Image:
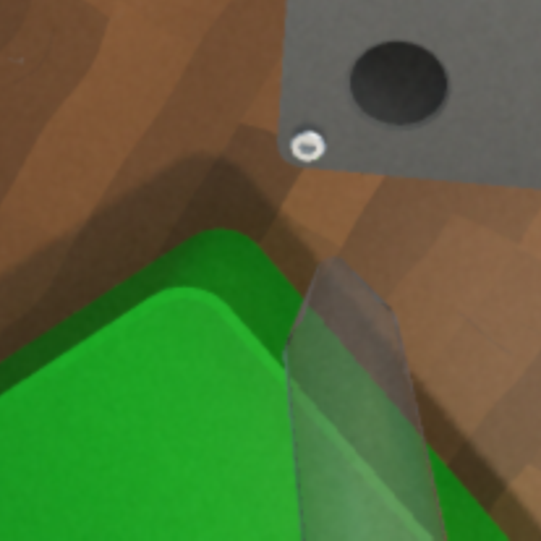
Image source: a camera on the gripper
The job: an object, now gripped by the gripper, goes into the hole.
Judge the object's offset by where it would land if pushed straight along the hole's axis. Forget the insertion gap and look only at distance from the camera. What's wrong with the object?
Too far from the camera.
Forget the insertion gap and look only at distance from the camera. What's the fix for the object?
Move it toward the camera.
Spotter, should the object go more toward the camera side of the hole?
Yes
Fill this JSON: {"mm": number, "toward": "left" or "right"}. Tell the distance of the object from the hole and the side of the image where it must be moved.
{"mm": 1.5, "toward": "right"}
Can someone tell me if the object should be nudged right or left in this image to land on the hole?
It should be nudged right.
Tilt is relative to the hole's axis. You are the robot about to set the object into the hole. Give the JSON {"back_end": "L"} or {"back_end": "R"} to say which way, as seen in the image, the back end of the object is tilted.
{"back_end": "R"}
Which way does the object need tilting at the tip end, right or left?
Right
